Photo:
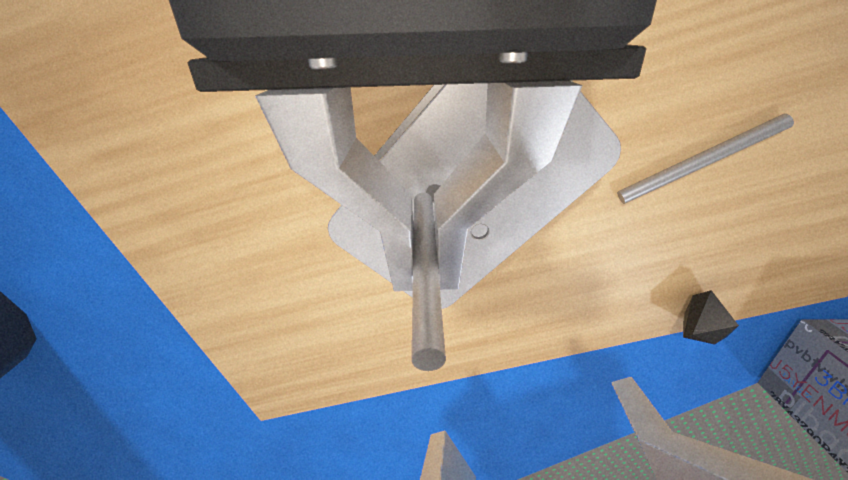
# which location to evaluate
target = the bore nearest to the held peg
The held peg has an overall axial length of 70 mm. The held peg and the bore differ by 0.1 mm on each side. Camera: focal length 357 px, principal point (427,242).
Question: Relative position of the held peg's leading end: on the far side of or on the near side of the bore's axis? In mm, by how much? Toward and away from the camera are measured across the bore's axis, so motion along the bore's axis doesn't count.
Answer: 0 mm

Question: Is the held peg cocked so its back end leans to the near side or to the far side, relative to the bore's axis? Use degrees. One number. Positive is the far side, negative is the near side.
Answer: 3

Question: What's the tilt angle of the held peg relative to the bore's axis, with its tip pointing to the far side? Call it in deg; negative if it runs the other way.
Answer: -3

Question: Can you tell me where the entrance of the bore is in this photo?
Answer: (434,193)

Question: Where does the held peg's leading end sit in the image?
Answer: (423,200)

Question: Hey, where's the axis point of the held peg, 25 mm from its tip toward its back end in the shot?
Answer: (424,237)

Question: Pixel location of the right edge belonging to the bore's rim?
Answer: (444,192)

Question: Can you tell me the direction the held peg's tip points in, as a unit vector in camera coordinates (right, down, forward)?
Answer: [-0.03, -0.54, 0.84]

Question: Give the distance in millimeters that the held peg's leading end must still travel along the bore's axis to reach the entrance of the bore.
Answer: 7 mm

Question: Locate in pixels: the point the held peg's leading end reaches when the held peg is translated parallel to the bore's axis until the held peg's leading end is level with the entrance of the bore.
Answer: (422,193)

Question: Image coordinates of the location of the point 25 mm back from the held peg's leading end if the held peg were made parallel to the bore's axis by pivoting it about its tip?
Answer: (424,233)

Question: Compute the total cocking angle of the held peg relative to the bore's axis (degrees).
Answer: 3
